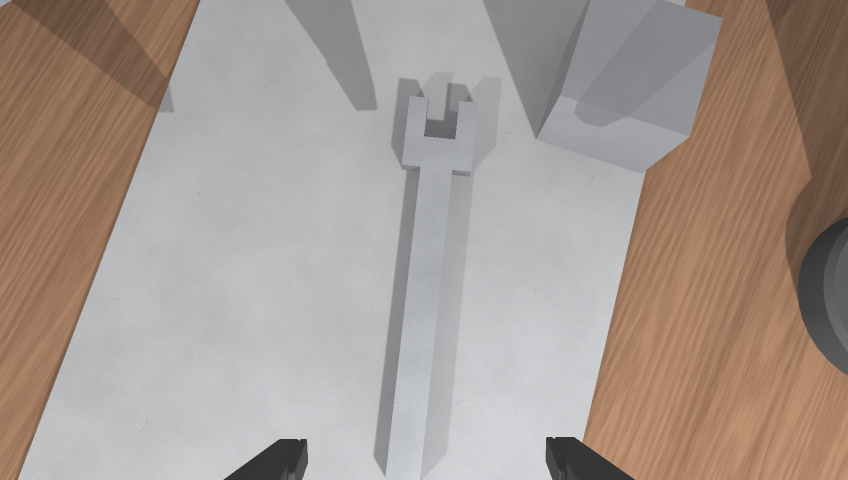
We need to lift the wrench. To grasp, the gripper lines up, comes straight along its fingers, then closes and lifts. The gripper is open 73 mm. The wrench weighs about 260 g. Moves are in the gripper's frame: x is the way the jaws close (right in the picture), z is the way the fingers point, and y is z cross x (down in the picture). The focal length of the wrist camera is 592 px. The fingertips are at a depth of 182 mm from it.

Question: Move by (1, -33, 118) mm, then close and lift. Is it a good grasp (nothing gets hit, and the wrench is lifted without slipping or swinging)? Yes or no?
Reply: Yes
